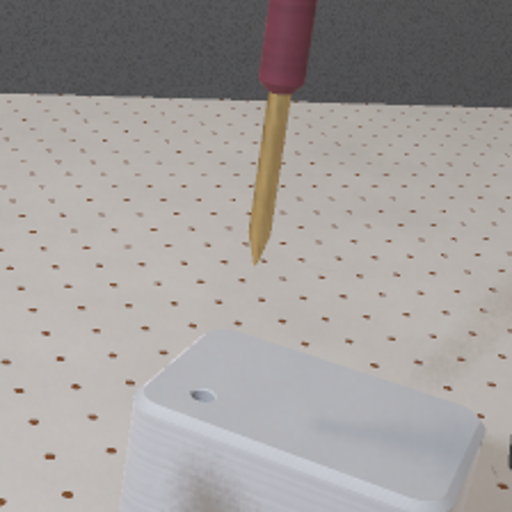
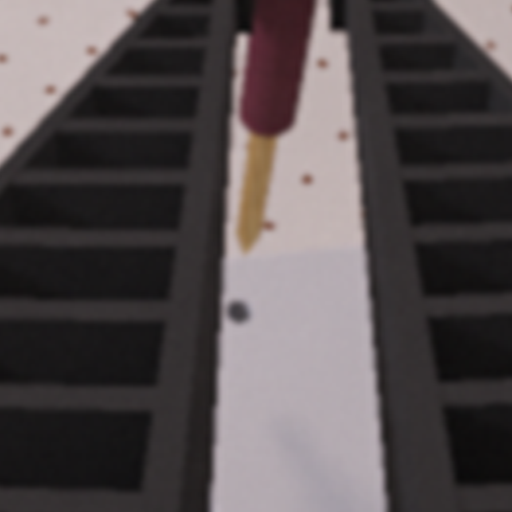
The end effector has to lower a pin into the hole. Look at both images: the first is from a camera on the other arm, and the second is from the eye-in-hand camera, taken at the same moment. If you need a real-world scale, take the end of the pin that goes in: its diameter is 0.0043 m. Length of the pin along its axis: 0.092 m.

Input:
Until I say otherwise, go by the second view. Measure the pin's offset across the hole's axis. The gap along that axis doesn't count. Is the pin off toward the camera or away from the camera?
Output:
toward the camera

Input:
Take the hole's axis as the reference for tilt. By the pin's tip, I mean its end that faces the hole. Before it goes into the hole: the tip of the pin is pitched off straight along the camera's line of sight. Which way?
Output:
Toward the lens

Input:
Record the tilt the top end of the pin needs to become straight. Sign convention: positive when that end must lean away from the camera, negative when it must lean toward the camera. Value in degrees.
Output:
-3°

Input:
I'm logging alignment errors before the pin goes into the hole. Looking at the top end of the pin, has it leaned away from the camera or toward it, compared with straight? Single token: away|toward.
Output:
away
